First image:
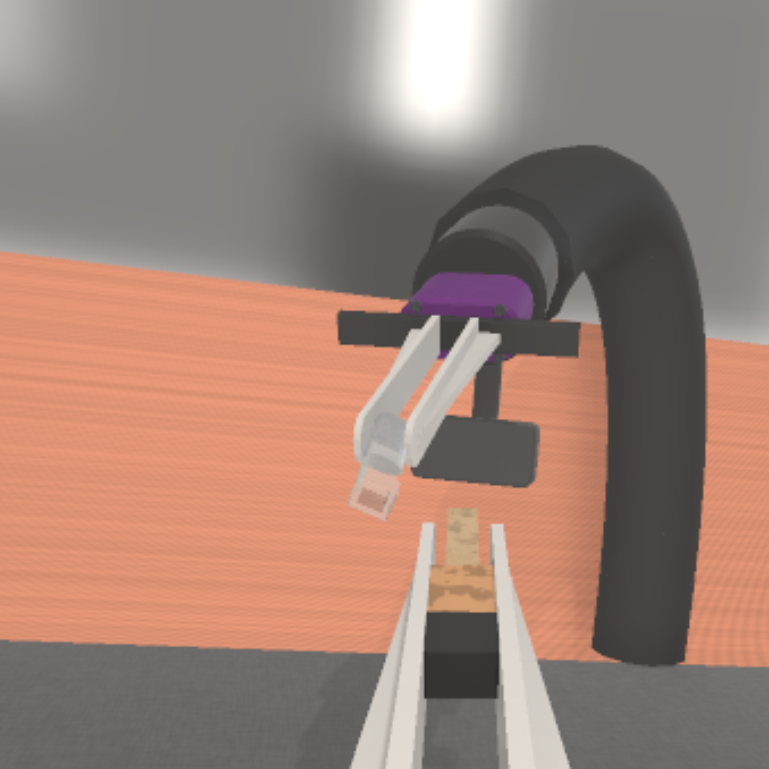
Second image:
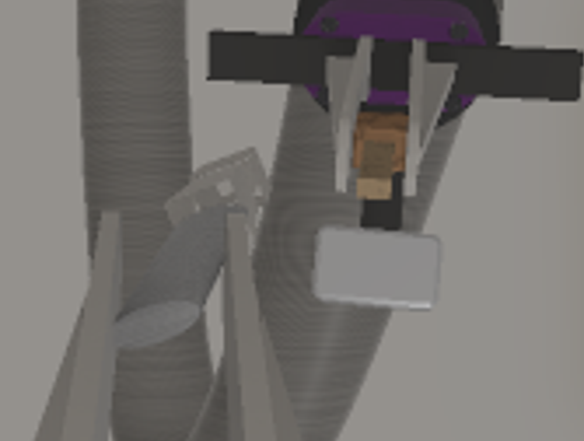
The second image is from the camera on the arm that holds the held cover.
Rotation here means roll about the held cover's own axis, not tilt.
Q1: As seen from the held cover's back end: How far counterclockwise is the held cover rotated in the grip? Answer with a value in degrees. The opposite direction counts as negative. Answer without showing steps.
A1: 24
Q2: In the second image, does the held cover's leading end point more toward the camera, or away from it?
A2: away
